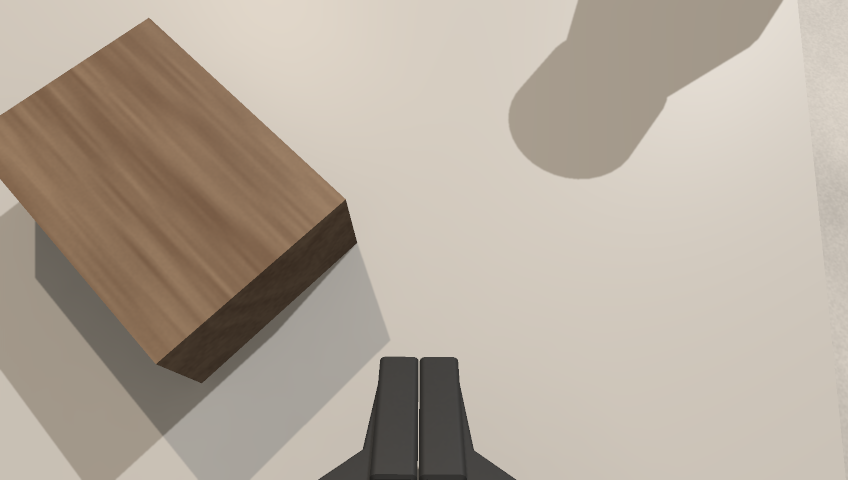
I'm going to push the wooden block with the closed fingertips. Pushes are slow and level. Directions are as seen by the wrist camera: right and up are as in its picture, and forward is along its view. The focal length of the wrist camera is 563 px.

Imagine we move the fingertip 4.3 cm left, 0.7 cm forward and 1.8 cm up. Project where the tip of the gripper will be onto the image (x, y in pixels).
[206, 298]

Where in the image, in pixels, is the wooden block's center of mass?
[174, 193]

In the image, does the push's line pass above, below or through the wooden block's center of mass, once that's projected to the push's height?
Below it

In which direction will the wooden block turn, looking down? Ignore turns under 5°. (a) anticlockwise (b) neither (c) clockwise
c

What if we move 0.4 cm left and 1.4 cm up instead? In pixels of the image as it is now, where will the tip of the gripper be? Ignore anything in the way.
[398, 325]
